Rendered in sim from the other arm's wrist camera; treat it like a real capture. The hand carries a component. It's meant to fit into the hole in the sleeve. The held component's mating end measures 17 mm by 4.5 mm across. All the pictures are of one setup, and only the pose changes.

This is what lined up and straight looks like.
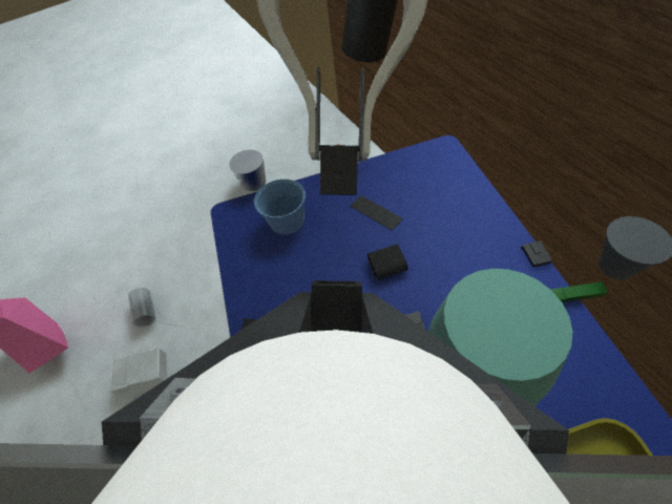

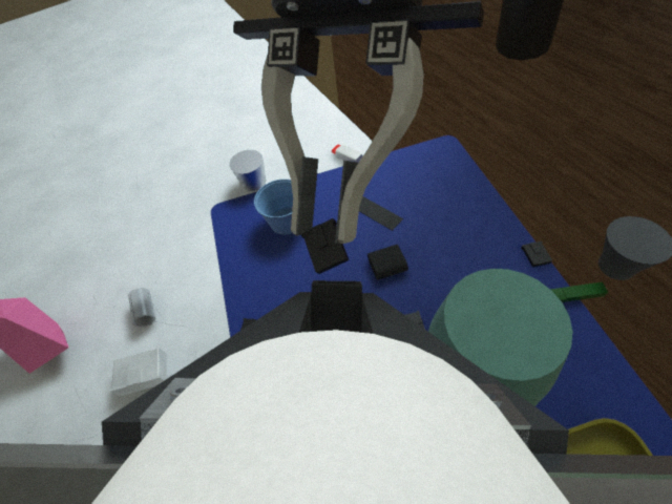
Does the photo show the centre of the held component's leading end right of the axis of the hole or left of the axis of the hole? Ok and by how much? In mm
2.2 mm left
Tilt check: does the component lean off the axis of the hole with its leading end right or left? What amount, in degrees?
20 deg right

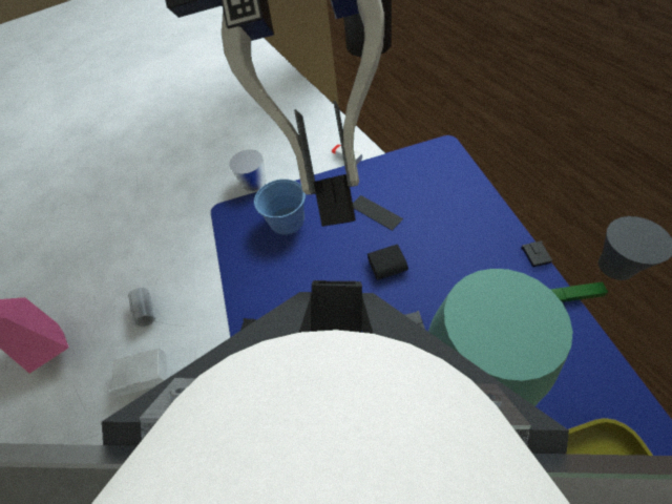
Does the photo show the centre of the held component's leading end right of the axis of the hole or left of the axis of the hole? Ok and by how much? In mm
0.4 mm right
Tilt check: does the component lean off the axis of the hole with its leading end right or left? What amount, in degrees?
12 deg right

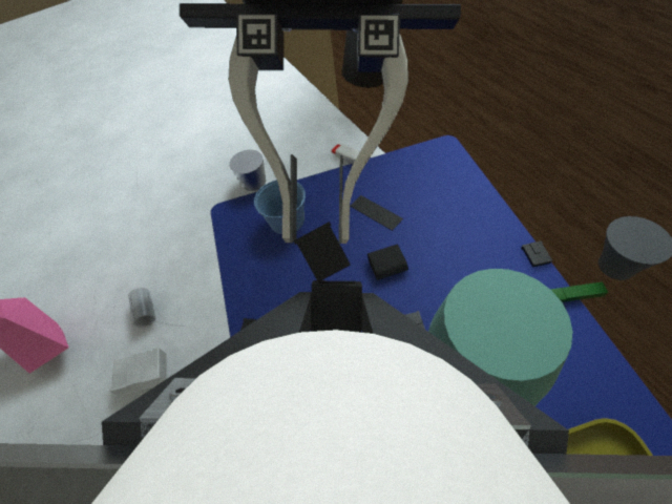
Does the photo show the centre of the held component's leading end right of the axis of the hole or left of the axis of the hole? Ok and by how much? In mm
1.2 mm left
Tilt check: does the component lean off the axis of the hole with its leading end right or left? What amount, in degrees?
29 deg right

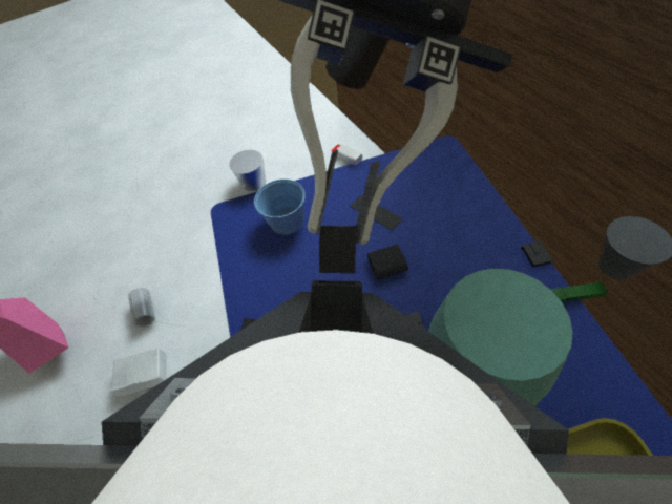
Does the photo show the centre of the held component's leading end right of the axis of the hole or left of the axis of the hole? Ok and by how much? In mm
0.0 mm
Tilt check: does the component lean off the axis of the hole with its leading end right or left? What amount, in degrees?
0 deg

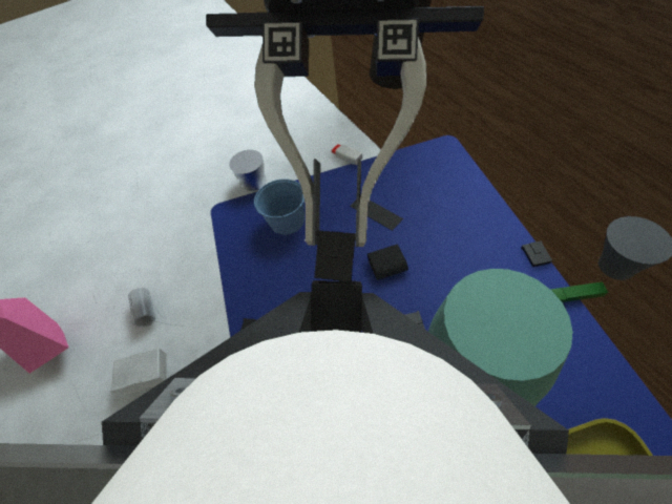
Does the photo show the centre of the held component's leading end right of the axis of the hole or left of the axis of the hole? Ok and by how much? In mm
1.9 mm left
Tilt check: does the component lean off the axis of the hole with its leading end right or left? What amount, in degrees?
4 deg left

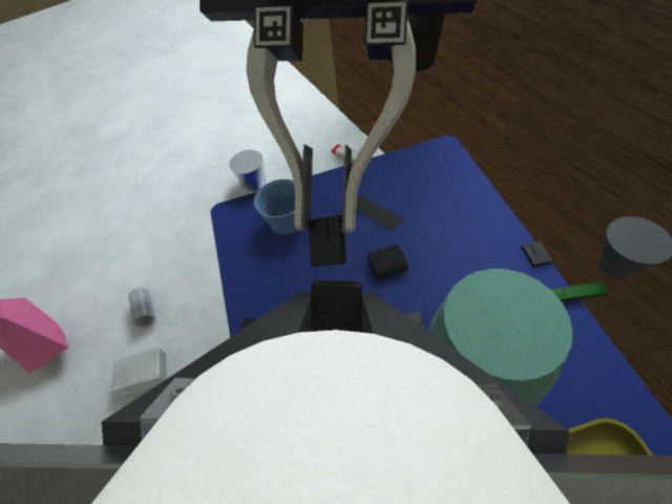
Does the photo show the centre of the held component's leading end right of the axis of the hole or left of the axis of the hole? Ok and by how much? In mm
4.0 mm left
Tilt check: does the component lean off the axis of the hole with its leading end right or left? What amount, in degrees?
5 deg right

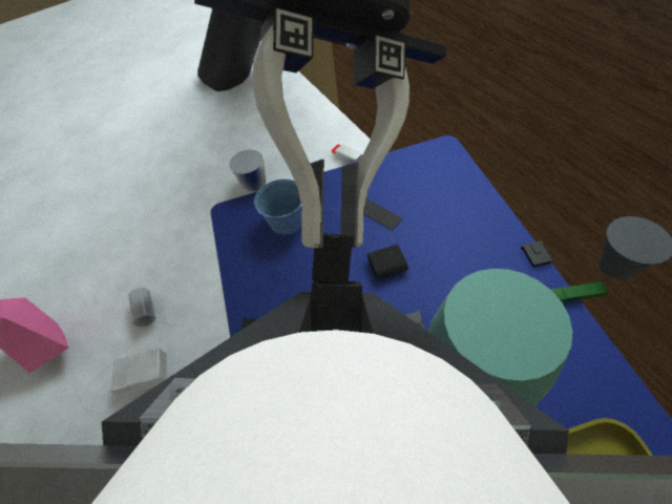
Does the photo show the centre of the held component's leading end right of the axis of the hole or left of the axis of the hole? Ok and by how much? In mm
3.2 mm left
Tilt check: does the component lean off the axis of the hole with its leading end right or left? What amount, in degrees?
4 deg left
